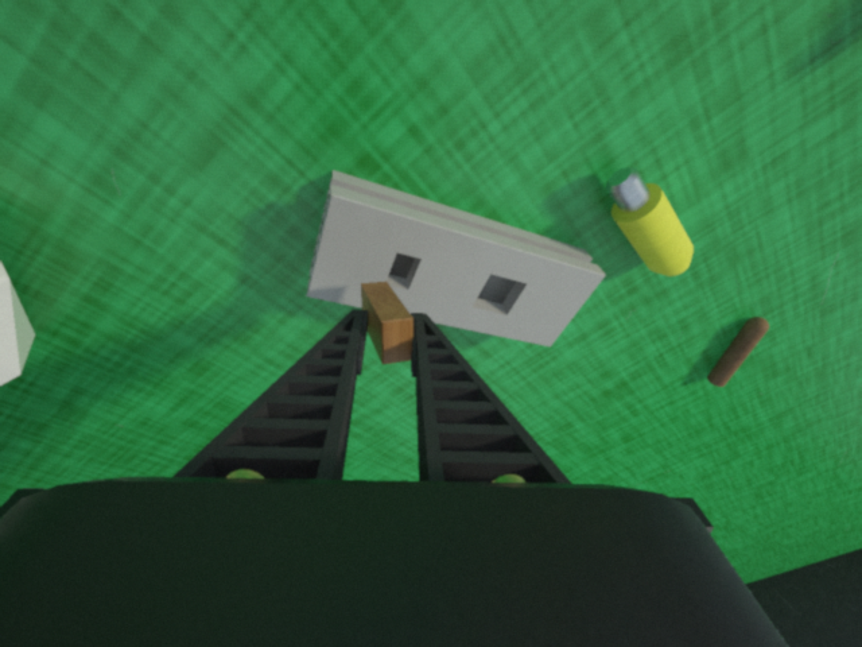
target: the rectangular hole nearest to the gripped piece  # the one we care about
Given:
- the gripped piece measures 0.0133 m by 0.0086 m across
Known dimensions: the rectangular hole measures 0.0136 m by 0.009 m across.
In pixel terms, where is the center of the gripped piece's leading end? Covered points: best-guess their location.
(374, 300)
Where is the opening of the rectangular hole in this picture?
(402, 272)
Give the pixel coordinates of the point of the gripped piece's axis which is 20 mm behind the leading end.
(388, 325)
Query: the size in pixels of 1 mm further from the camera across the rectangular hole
2.4
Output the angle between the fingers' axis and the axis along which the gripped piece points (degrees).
16
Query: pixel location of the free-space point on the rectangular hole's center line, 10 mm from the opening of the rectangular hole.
(405, 288)
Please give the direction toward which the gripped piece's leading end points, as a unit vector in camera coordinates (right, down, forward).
[-0.31, -0.42, 0.85]
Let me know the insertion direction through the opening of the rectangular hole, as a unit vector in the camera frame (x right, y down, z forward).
[-0.13, -0.66, 0.74]
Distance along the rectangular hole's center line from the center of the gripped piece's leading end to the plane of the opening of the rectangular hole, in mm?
10.1 mm
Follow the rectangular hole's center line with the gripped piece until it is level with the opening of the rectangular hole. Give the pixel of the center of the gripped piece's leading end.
(372, 283)
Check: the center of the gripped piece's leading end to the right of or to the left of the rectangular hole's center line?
Left
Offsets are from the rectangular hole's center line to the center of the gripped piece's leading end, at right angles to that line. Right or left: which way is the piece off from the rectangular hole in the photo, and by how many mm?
Left, 10.9 mm
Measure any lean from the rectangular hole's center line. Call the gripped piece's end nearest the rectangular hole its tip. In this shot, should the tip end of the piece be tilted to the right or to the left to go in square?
It should be tilted to the right.
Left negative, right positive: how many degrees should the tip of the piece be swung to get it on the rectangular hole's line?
11°
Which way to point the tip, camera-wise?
Toward the camera.
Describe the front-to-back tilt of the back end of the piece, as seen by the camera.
Leaning toward the camera
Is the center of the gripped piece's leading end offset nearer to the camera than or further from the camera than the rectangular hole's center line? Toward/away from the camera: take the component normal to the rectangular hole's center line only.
Further
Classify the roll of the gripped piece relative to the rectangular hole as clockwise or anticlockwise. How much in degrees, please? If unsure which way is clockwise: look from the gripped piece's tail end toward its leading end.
16 deg anticlockwise
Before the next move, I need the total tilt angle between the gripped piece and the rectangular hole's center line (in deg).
18
